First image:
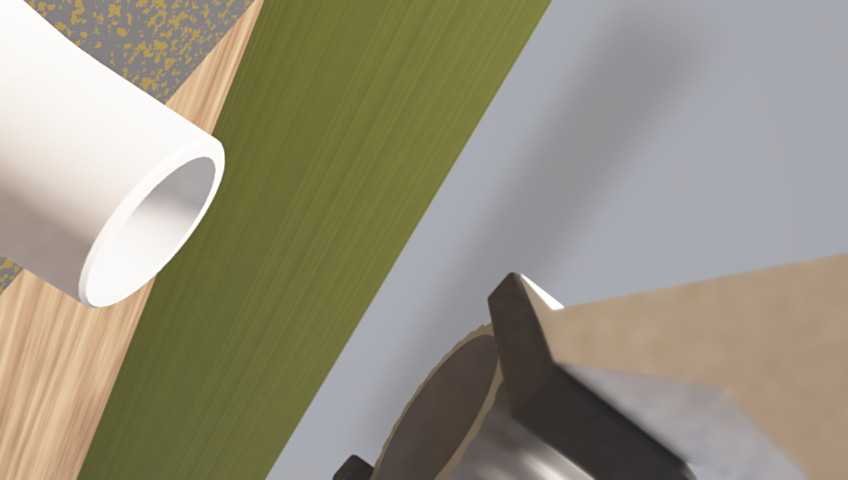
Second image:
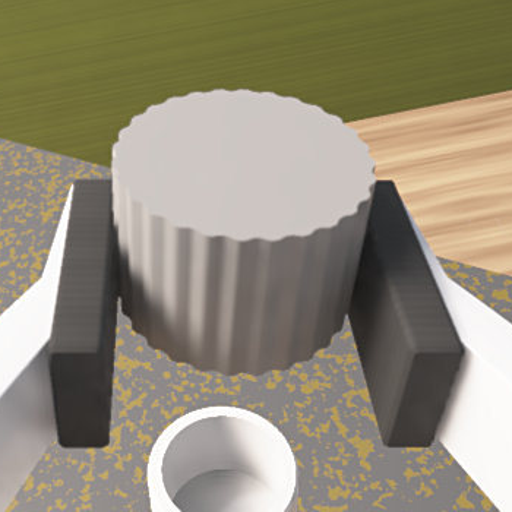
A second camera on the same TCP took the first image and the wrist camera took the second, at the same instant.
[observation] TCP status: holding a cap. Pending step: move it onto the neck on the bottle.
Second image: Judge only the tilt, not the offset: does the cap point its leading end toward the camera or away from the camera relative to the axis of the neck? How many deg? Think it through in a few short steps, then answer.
Leading end at (232, 283)
20 mm back along its center line: (240, 180)
If it were straight, that would be at (230, 180)
The difference has a component of 0.2 px toward the camera
At about 4.22 px/mm, that's 0.2 / 4.22 = 0.0 mm
Its rear end leans asin(0.0 / 20) = 0° that way
So: 0 degrees

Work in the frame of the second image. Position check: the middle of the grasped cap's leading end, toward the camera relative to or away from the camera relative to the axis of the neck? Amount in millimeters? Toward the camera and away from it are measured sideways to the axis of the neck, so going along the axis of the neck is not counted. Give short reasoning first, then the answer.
The second image: leading end at (232, 283), neck at (222, 467)
The first image: leading end at (434, 416), neck at (163, 224)
Let g be the gap along the axis, d the offset away from the second image's camera, and s the offset to the right in the second image
s ≈ 2.4 mm
In the second image it looks 26.7 mm out along the axis: 0.54 g + 0.84 d - 0.01 s = 26.7
In the first image it looks 47.4 mm out along the axis: 0.95 g + 0.28 d + 0.12 s = 47.4
Solving: g = 49.6 mm, d = -0.1 mm
So: toward, 0.1 mm

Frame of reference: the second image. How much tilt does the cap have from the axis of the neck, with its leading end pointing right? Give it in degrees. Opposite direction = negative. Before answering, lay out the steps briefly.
Leading end at (232, 283)
20 mm back along its center line: (240, 180)
If it were straight, that would be at (230, 180)
The difference has a component of 10.2 px right
At about 7.11 px/mm, that's 10.2 / 7.11 = 1.4 mm
Its rear end leans asin(1.4 / 20) = 4° that way, so its leading end points left
So: -4
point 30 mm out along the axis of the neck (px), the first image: (336, 334)
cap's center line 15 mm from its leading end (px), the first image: (509, 470)
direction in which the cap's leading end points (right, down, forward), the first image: [-0.79, -0.61, -0.10]
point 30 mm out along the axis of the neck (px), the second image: (219, 365)
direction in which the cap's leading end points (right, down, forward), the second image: [-0.01, 0.82, 0.58]
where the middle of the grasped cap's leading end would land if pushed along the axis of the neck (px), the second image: (235, 469)
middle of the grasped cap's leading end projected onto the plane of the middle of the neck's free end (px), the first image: (153, 239)
